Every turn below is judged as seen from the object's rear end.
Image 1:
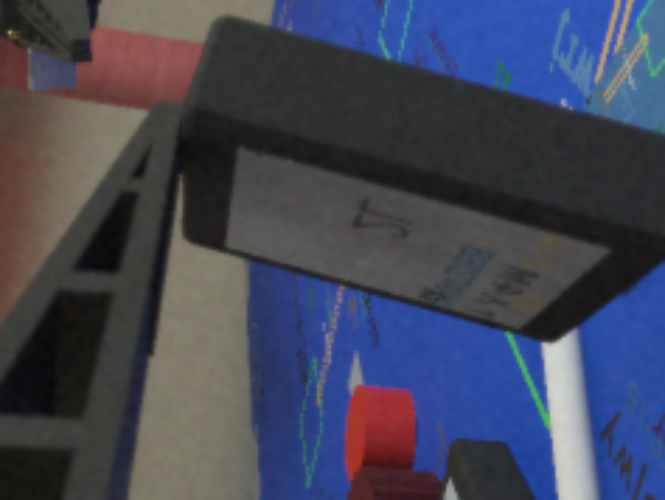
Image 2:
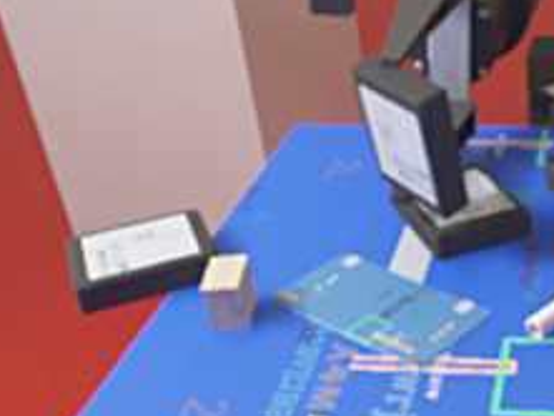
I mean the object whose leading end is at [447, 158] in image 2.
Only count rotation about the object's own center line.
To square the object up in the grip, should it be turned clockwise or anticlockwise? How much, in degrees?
12° anticlockwise
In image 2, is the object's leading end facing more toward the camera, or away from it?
toward
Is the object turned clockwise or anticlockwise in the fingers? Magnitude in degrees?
12° clockwise
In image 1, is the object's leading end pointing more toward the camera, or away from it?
away
